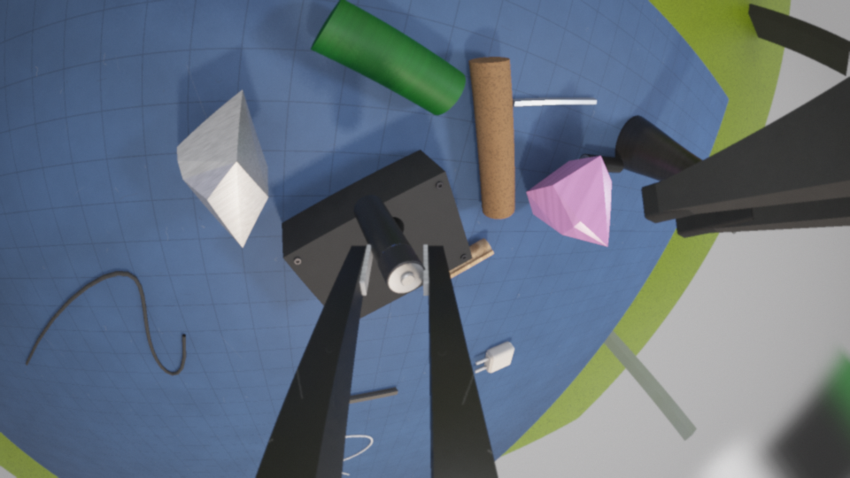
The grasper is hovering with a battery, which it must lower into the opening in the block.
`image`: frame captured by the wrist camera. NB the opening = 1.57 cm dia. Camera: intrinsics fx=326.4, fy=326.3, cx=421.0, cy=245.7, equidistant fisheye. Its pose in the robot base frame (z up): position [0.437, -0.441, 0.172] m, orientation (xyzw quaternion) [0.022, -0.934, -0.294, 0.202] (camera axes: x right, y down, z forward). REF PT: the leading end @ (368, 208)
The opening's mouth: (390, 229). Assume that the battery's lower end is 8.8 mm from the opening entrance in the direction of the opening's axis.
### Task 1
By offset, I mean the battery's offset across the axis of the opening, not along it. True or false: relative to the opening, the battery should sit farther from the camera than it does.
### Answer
True
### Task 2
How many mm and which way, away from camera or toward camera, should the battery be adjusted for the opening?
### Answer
22.9 mm away from the camera.
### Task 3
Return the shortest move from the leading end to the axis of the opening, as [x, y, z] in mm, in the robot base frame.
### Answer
[-15.0, 17.8, 0.0]
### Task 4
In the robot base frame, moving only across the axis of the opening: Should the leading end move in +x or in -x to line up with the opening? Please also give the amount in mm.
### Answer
-x, 15.0 mm
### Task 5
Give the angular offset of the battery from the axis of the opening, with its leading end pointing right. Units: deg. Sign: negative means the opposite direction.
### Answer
-0.8
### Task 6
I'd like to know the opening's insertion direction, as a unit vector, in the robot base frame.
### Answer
[0.00, 0.00, -1.00]
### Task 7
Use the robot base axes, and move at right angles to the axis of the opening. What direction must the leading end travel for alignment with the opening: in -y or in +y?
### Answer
+y
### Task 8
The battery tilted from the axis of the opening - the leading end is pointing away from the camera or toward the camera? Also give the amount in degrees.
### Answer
toward, 0.9°
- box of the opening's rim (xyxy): [375, 216, 404, 242]
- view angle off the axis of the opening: 36.5°
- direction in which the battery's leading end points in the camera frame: [-0.38, -0.56, 0.73]
